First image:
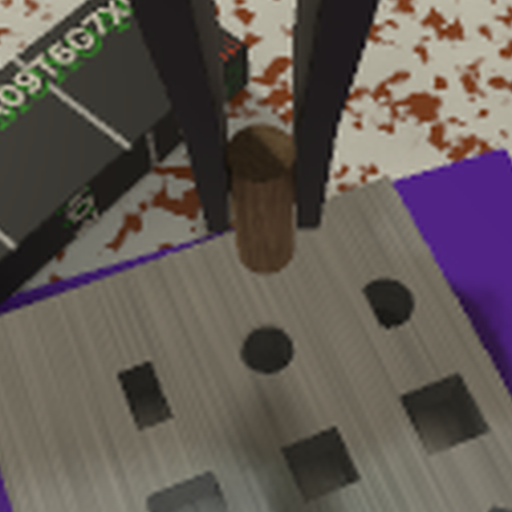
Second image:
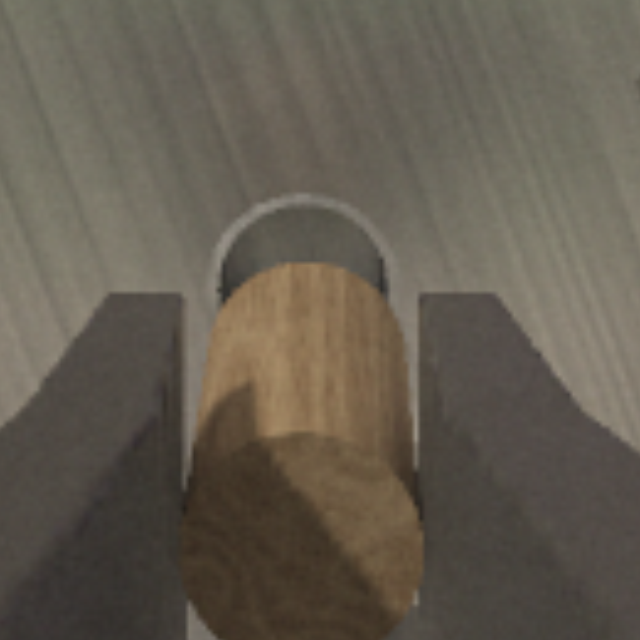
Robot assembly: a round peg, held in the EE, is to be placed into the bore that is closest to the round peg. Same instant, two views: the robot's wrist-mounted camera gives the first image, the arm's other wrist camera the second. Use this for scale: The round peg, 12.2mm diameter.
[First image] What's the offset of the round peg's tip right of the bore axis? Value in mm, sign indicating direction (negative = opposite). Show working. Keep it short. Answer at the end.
Leading end at (265, 248), bore at (268, 348)
Gap along the axis ≈ 44.4 mm
Pushed straight in, it lands at (268, 336)
Its miss has a component of 0.7 px right
Scale that way ≈ 4.0 px/mm
Offset = 0.7 / 4.0 = 0.2 mm
So: +0.2
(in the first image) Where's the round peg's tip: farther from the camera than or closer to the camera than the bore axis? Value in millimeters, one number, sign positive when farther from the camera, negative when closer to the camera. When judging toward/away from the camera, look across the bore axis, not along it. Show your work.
Leading end at (265, 248), bore at (268, 348)
Gap along the axis ≈ 44.4 mm
Pushed straight in, it lands at (268, 336)
Its miss has a component of 11.4 px farther from the camera
Scale that way ≈ 3.64 px/mm
Offset = 11.4 / 3.64 = 3.1 mm
So: +3.1
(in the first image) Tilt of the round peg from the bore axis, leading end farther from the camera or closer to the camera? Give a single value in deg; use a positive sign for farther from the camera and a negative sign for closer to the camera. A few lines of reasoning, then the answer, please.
If it were straight, the round peg would be seen about 30° from end-on
It's seen about 26° from end-on
Its back end leans 30 - 26 = 4° closer to the camera, so its leading end points farther from the camera
So: +4
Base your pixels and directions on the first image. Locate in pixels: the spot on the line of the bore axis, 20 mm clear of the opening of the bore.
(266, 312)
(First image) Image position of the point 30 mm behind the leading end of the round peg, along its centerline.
(261, 176)
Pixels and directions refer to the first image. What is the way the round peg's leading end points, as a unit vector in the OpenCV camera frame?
[0.01, 0.39, 0.92]
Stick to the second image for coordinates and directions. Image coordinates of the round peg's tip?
(306, 360)
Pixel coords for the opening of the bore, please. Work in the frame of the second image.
(303, 291)
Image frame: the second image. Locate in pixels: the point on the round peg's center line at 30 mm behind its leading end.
(302, 502)
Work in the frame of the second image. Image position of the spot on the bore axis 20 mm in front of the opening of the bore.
(303, 339)
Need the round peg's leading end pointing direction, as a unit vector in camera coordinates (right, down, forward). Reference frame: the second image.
[0.01, -0.21, 0.98]
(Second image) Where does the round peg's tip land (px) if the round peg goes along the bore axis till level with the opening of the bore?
(305, 250)
